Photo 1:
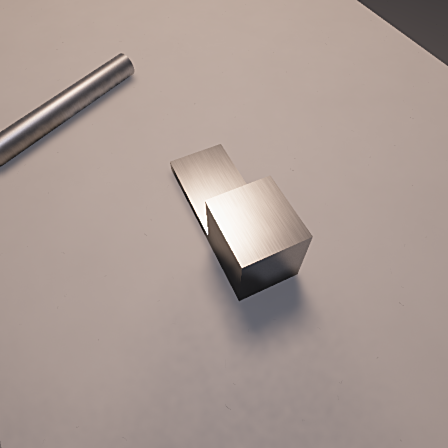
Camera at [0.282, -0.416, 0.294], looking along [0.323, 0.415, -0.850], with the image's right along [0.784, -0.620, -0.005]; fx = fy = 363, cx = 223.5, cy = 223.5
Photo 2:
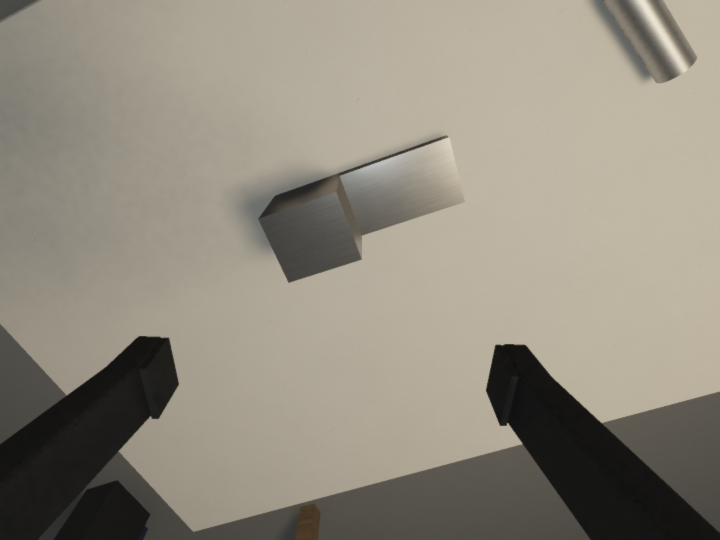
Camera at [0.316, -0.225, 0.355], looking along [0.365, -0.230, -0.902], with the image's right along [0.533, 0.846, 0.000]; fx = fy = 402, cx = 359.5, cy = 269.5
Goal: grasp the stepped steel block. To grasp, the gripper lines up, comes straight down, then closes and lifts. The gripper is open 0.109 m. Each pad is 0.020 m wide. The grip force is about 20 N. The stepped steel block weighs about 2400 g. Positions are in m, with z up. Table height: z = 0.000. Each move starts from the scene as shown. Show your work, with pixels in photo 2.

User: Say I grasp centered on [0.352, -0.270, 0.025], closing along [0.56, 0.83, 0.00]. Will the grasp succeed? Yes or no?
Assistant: Open fingertips: [267, 151] and [404, 155]
Their height above the table: 0.025 m
Way in: clear.
Between the pads: nothing. They close 0.010 m to the side of it.
Answer: No

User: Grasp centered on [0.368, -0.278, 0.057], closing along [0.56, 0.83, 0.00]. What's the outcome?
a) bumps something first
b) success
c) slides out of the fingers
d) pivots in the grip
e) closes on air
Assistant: Open fingertips: [264, 183] and [410, 187]
Their height above the table: 0.057 m
Way in: clear.
The fingers overlap it by 0.010 m from their tips.
They meet a corner or a slope.
That's too steep for friction to hold.
Answer: c
